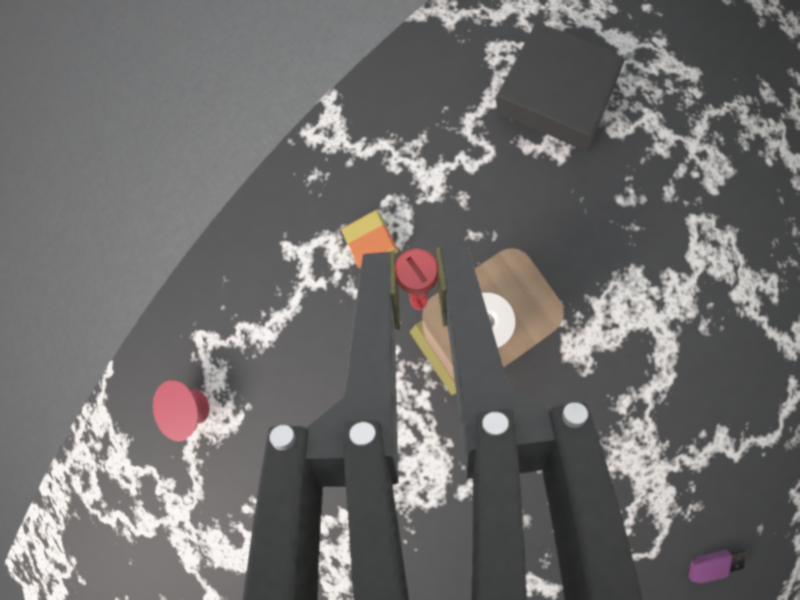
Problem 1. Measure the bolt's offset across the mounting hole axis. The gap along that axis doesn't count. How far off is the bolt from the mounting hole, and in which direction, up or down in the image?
5 mm up
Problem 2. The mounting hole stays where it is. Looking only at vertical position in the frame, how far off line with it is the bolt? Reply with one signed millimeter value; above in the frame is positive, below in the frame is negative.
+5 mm
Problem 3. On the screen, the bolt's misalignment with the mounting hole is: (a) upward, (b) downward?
(a) upward
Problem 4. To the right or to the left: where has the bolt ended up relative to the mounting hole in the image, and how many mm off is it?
To the left, 26 mm
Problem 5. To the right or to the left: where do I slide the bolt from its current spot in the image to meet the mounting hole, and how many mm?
To the right, 26 mm
